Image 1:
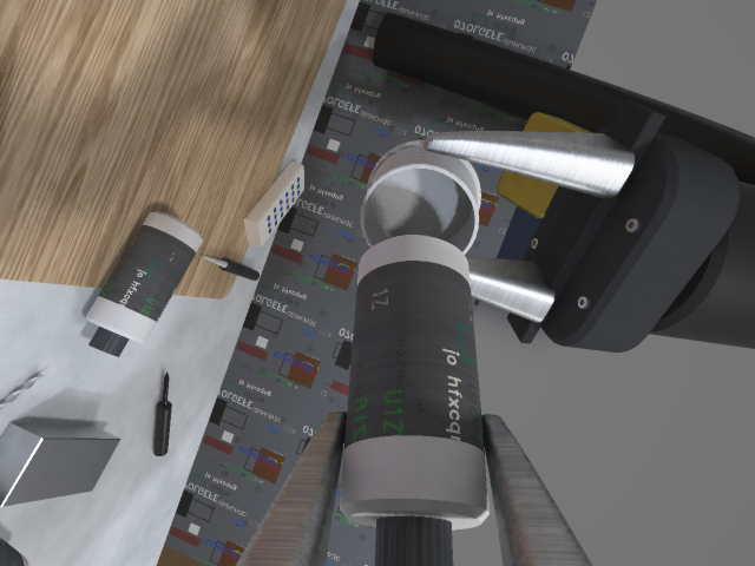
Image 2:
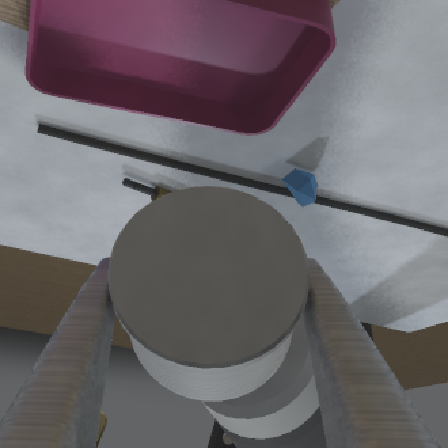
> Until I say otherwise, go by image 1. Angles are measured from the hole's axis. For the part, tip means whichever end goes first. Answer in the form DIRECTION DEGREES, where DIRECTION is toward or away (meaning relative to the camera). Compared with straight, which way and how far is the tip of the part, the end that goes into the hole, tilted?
toward 23
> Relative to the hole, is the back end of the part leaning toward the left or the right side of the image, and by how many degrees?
Toward the right side, 8 degrees
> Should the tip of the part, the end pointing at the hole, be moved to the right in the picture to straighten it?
Yes
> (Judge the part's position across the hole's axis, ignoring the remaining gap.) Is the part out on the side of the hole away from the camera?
Yes
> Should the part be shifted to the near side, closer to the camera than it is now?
Yes
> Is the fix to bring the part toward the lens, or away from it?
Toward the lens, 10.0 mm.
